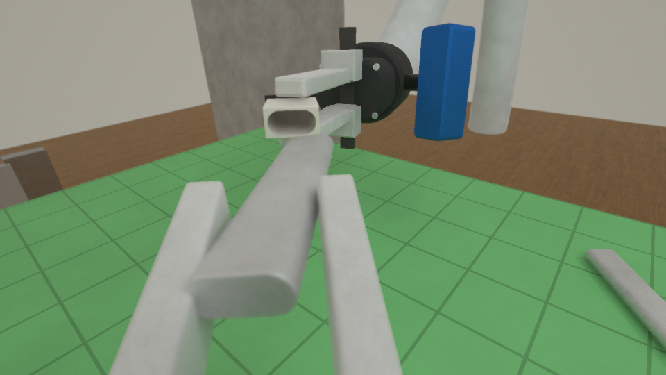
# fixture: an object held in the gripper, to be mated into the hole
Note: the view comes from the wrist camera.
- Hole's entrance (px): (291, 122)
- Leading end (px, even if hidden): (310, 146)
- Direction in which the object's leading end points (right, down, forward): [0.07, -0.39, 0.92]
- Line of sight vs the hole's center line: 12°
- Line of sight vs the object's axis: 18°
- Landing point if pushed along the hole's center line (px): (309, 139)
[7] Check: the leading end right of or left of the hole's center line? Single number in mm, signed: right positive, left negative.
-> 7
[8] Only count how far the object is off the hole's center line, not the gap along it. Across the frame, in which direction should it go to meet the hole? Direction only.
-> left
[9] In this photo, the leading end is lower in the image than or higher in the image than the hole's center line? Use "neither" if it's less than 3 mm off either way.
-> Lower
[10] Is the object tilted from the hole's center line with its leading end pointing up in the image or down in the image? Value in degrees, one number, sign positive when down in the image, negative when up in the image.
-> 0
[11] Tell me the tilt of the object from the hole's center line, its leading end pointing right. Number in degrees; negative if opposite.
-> 10
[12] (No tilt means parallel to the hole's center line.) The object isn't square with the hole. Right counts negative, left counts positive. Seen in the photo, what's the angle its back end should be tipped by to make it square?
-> -10°
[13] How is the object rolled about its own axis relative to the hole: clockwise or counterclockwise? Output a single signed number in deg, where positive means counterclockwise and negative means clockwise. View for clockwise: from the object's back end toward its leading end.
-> 6
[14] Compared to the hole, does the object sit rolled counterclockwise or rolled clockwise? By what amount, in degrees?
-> Counterclockwise, 6°
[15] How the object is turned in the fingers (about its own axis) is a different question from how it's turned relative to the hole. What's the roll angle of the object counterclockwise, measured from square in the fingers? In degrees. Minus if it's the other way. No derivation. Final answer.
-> 6
